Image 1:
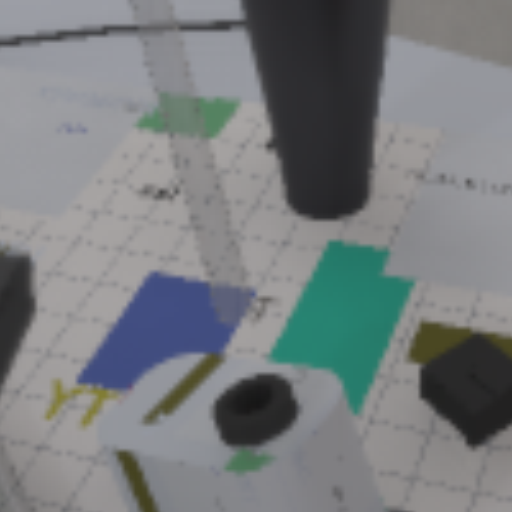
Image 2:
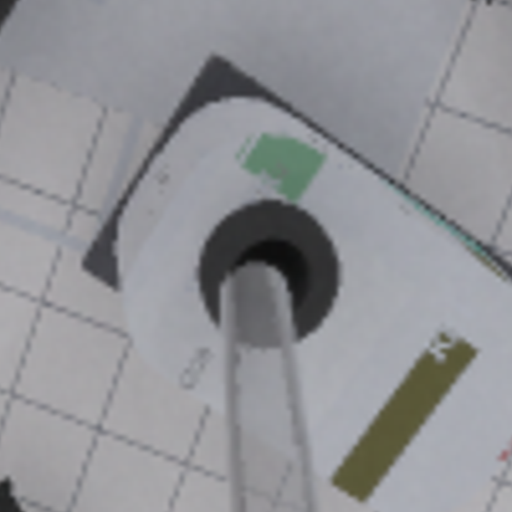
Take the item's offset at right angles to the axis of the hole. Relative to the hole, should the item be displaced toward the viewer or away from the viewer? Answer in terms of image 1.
Away from the viewer

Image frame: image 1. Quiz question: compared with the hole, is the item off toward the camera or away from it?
Toward it

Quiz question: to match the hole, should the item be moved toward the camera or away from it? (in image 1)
Away from it

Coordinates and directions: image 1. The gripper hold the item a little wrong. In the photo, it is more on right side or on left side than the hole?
Right side

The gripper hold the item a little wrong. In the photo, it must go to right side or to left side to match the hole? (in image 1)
Left side

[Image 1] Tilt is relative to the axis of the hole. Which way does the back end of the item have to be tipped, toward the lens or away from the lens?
Toward the lens

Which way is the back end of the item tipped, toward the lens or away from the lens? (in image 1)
Away from the lens

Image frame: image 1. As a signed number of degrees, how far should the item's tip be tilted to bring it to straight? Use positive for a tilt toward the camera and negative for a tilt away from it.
-5°

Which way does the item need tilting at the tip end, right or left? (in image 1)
Right
